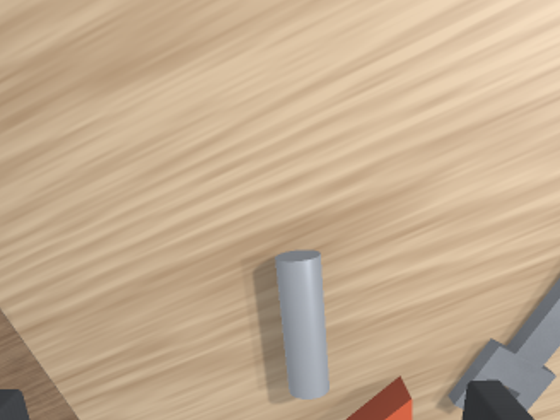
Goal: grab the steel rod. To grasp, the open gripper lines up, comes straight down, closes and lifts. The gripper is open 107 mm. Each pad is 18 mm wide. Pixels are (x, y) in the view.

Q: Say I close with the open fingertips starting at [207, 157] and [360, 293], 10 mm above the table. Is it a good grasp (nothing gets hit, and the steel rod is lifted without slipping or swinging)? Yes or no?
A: No
